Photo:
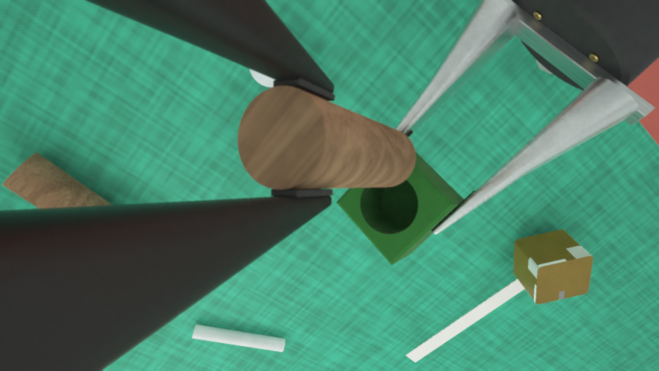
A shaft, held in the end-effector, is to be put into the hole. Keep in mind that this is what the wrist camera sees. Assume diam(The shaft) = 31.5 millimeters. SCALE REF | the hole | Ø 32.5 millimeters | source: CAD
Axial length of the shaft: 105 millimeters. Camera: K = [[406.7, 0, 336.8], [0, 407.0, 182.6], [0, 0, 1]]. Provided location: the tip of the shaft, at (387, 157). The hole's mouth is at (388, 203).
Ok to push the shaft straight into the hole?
No. Shift the shaft 2.47 cm down in the image and 0.12 cm toward the camera. Then slide it straight in.
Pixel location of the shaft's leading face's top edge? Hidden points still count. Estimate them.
(387, 128)
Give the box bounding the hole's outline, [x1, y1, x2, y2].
[360, 173, 417, 234]
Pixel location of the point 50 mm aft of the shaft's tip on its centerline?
(350, 151)
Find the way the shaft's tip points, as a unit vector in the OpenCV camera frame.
[0.42, 0.00, 0.91]
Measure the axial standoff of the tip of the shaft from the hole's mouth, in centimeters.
0.02 cm
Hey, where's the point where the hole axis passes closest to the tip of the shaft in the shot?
(388, 203)
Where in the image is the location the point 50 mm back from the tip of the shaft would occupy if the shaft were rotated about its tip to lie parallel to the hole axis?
(350, 151)
